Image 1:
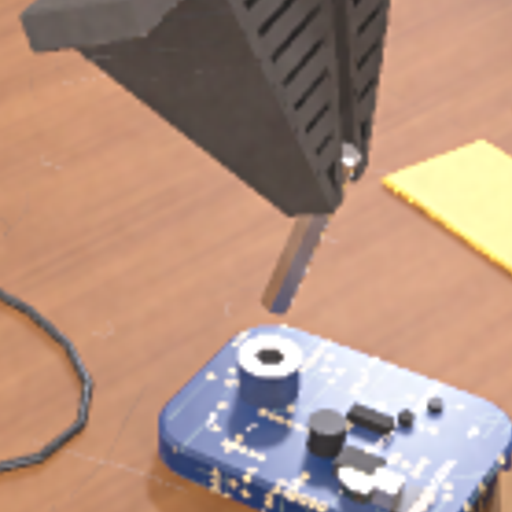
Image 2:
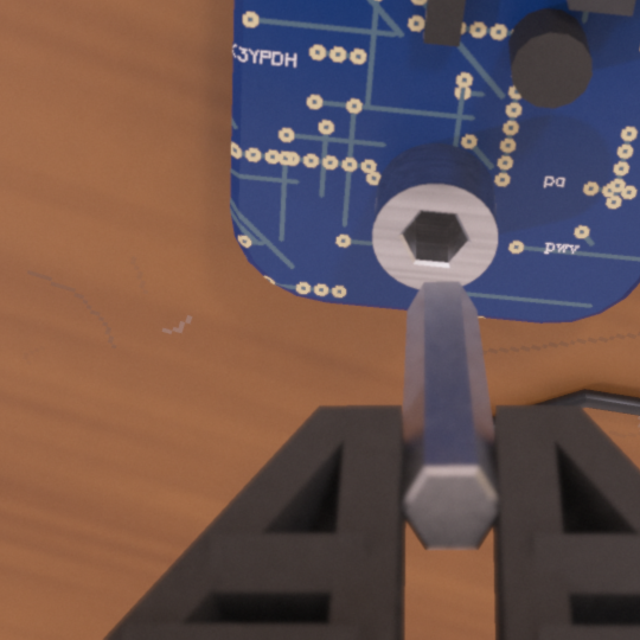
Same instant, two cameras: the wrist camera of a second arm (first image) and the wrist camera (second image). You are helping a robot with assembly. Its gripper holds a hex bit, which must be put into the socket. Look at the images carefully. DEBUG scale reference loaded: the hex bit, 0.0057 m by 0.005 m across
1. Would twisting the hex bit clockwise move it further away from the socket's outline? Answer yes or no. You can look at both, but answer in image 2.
No
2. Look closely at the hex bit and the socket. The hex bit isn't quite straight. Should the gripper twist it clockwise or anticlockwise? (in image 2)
clockwise
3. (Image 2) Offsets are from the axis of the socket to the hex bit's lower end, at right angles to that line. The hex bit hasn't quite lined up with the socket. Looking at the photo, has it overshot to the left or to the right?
It has overshot to the right.
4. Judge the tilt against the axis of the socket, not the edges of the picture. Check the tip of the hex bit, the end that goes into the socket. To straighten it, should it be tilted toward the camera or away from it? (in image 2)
Toward the camera
